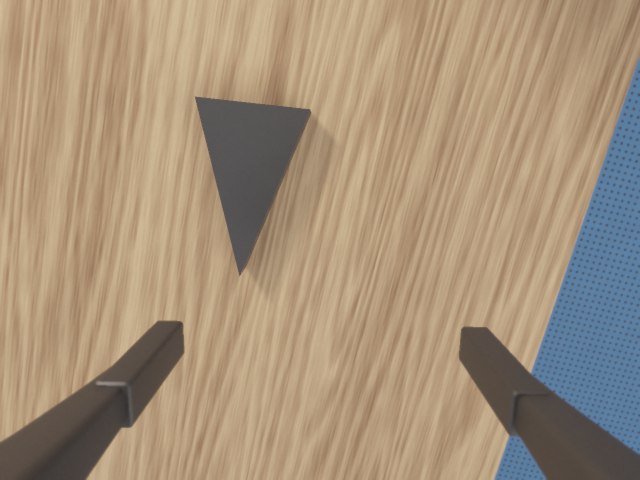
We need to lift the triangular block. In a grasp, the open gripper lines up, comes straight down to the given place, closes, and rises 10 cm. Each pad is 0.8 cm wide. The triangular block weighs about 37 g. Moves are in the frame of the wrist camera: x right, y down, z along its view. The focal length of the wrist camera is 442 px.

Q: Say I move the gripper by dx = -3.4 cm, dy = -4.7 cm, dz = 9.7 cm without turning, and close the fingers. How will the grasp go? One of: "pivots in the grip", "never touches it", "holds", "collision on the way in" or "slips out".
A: holds

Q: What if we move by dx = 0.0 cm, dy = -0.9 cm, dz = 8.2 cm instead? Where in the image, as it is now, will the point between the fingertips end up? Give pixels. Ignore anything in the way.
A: [320, 282]
